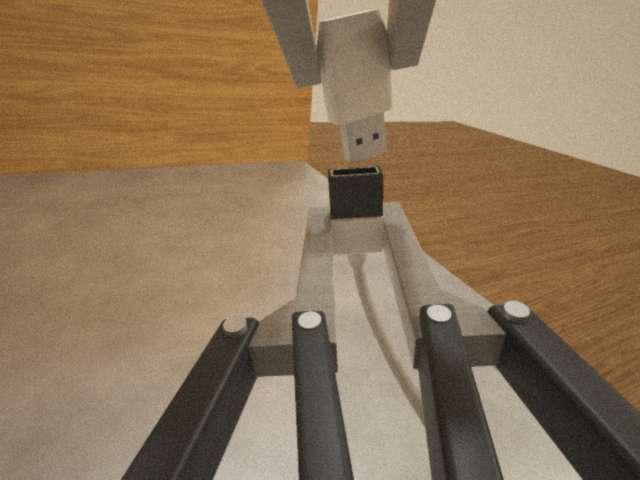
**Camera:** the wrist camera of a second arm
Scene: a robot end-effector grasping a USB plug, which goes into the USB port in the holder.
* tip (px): [366, 156]
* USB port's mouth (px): [354, 171]
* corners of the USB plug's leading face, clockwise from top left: [344, 160], [379, 148], [387, 152], [351, 164]
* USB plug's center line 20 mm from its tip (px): [357, 84]
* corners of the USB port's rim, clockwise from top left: [332, 169], [375, 167], [377, 173], [333, 176]
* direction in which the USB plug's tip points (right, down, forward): [0.17, 0.83, 0.53]
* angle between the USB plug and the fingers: 47 degrees
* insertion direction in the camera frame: [0.07, 0.87, 0.50]
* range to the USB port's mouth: 11.0 cm
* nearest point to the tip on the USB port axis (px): [354, 160]
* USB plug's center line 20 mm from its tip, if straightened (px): [365, 82]
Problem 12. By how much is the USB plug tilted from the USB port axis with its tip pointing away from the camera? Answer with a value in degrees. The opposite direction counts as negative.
3
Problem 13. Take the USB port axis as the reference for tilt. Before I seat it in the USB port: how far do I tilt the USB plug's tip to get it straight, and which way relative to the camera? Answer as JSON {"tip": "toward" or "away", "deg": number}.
{"tip": "toward", "deg": 3}
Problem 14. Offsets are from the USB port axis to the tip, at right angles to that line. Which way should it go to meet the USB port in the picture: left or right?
Left
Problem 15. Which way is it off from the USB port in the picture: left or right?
Right
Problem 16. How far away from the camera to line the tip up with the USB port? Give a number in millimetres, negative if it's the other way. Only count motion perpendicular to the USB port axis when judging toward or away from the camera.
-4.0
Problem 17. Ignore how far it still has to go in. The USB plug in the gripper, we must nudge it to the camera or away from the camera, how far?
To the camera, 4.0 mm.
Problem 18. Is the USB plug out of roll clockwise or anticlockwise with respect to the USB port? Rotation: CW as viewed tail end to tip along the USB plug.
anticlockwise
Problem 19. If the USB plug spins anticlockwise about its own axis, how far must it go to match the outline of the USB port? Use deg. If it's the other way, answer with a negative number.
-23
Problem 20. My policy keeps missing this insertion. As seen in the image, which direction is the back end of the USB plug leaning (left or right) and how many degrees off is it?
Left, 6 degrees
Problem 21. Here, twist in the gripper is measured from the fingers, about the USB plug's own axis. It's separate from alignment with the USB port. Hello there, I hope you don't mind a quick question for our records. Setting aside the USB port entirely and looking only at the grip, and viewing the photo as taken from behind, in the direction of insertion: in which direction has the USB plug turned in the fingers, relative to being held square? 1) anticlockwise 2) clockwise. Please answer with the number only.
1
